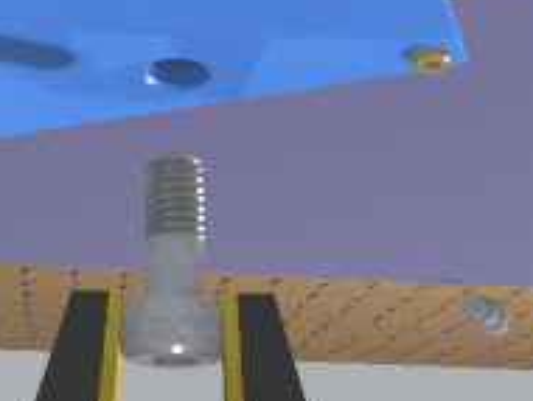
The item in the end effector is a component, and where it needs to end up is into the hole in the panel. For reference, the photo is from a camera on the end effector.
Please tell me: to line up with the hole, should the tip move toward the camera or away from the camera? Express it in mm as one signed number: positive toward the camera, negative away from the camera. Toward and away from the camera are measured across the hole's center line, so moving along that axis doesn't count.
3.1

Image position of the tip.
[174, 163]

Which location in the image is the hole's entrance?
[176, 74]

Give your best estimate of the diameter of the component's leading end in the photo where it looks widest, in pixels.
56

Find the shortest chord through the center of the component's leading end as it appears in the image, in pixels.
20

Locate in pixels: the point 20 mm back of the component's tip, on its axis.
[172, 286]

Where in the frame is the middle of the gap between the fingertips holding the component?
[172, 306]

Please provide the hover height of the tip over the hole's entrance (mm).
15.1

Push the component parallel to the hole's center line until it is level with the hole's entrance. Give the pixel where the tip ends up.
[176, 82]

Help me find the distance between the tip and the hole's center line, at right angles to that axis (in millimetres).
3.1
